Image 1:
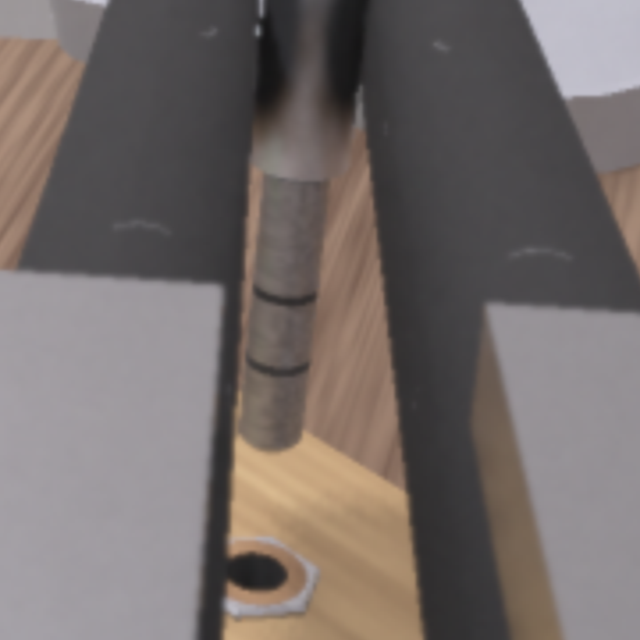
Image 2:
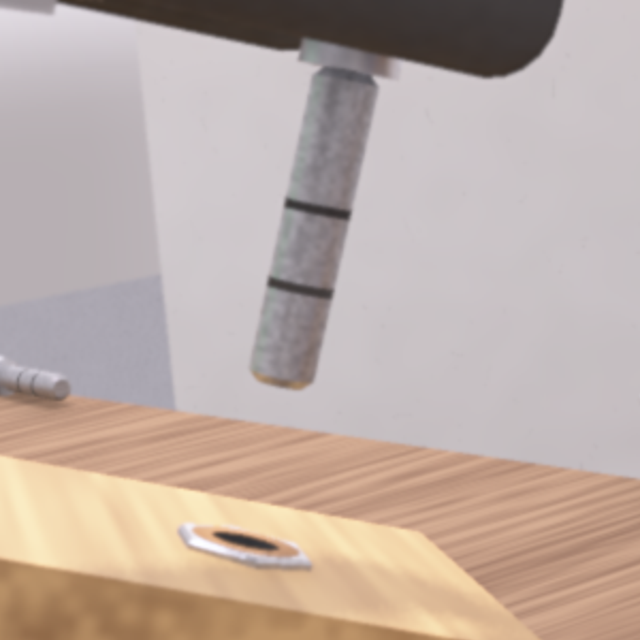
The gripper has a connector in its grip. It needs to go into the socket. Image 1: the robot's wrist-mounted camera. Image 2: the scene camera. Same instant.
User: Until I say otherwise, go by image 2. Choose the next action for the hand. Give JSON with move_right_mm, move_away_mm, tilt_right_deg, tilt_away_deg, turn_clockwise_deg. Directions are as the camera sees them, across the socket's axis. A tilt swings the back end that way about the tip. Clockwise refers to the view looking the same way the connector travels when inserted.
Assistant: {"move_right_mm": 0.1, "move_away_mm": 0.1, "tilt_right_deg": 0, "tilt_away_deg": 0, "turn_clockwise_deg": 0}
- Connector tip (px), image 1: (269, 440)
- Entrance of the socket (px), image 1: (255, 572)
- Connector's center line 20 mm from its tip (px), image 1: (288, 257)
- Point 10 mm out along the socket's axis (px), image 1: (264, 488)
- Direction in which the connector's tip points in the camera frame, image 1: [-0.07, 0.94, 0.33]
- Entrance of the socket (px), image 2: (245, 541)
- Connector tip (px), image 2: (279, 384)
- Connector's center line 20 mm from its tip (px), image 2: (324, 177)
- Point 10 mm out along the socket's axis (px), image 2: (267, 441)
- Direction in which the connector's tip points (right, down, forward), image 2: [-0.19, 0.97, 0.16]
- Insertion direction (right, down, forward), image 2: [-0.19, 0.97, 0.16]
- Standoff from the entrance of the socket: 16 mm
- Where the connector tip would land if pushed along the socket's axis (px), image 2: (244, 541)
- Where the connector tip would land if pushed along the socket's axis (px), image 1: (255, 572)

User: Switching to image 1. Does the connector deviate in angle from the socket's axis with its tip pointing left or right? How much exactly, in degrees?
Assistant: 0.0°
